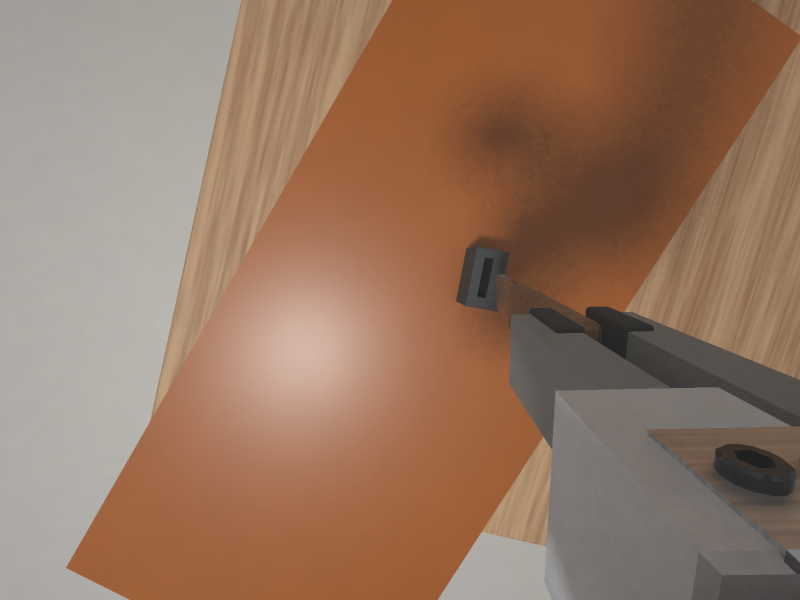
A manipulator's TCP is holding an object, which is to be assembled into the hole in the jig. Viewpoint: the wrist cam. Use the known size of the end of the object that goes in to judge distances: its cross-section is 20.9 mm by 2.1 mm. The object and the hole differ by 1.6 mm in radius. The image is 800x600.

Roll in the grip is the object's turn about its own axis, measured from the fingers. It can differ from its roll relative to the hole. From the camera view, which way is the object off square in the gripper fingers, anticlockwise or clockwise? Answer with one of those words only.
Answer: anticlockwise
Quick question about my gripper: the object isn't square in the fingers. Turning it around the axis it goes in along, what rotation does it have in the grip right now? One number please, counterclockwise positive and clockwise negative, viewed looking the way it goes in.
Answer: 2.7°
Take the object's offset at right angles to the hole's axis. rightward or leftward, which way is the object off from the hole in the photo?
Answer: leftward
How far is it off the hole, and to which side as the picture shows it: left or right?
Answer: 1 mm to the left
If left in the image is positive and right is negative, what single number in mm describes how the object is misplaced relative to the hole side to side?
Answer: +1 mm
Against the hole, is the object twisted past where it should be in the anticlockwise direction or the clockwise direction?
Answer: anticlockwise
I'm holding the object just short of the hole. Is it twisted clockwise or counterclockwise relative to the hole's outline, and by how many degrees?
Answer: Counterclockwise, 14.7 degrees.
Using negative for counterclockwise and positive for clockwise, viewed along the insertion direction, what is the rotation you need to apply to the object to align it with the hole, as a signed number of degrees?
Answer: +14.7°
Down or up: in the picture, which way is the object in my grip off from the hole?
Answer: down
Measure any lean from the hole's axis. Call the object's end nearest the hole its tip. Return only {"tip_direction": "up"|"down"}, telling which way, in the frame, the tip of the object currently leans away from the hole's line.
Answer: {"tip_direction": "up"}
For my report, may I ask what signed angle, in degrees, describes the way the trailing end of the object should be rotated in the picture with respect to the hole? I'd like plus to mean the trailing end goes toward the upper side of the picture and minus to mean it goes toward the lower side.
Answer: +6.4°
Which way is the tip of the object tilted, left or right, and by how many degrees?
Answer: Right, 2.4 degrees
